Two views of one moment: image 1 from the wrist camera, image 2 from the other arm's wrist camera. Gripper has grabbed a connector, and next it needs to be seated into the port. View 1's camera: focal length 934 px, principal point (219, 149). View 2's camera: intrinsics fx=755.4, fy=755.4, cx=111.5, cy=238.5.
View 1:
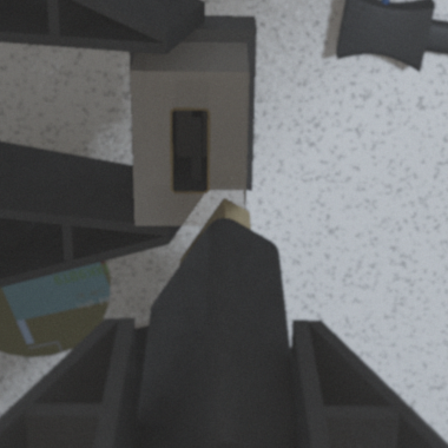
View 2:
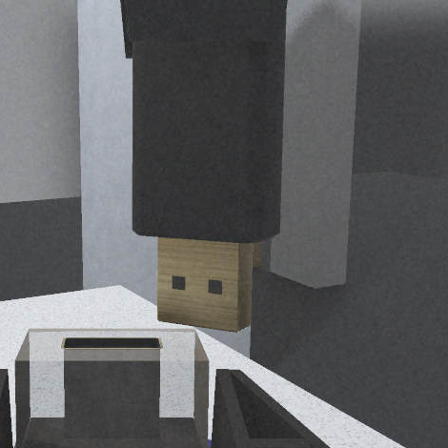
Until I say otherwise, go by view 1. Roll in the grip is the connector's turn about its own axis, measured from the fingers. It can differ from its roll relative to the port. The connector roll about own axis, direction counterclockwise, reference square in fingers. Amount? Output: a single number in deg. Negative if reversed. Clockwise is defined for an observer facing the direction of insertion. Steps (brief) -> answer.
Across its leading end, its midline runs from (201, 228) to (227, 243)
Square in the fingers, that would run from (198, 235) to (230, 236)
So it's rolled about 32° clockwise
Answer: -32
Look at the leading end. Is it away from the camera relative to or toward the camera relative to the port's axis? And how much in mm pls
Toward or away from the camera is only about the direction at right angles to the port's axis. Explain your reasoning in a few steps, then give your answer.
View 1: leading end at (214, 236), port at (190, 151)
View 2: leading end at (203, 323), port at (112, 343)
Let g be the gap along the axis, d the offset away from view 1's camera, and s the offset to the right in view 1
s ≈ 3.9 mm
In view 1 it looks 11.7 mm out along the axis: 0.41 g + 0.91 d - 0.03 s = 11.7
In view 2 it looks 2.6 mm out along the axis: 0.96 g - 0.01 d + 0.27 s = 2.6
Solving: g = 1.7 mm, d = 12.2 mm
Answer: away, 12.2 mm
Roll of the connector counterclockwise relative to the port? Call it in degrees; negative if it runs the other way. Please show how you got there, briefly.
Across its leading end, its midline runs from (201, 228) to (227, 243)
Matched to the port, that would run from (198, 235) to (230, 236)
So it's rolled about 32° clockwise
Answer: -32
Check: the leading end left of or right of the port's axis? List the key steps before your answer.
Leading end at (214, 236), port at (190, 151)
Gap along the axis ≈ 1.7 mm
Pushed straight in, it lands at (214, 230)
Its miss has a component of 27.5 px right
Scale that way ≈ 7.09 px/mm
Offset = 27.5 / 7.09 = 3.9 mm
Answer: right
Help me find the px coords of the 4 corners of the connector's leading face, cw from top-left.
(224, 196), (251, 211), (205, 274), (178, 259)
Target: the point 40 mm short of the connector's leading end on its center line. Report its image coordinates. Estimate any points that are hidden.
(212, 425)
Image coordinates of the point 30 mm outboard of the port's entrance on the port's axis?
(182, 263)
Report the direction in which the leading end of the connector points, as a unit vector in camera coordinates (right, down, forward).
[0.00, -0.40, 0.92]
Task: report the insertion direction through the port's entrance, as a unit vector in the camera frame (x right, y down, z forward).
[0.00, -0.40, 0.92]
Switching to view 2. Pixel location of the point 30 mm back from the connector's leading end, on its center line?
(207, 97)
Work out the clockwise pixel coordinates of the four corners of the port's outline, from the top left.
(65, 338), (158, 338), (160, 348), (63, 348)
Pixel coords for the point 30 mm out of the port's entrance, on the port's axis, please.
(112, 109)
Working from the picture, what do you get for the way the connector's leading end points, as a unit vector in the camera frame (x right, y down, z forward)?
[0.00, 0.99, 0.13]
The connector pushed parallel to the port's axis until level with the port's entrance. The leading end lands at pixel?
(203, 336)
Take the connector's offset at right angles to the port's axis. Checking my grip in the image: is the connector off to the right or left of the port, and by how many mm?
Right, 12.1 mm
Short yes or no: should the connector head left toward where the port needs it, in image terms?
Yes
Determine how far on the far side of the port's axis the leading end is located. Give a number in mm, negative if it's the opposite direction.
4.3
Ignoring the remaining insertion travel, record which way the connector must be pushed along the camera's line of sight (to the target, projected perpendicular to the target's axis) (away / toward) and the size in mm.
Toward, 4.3 mm
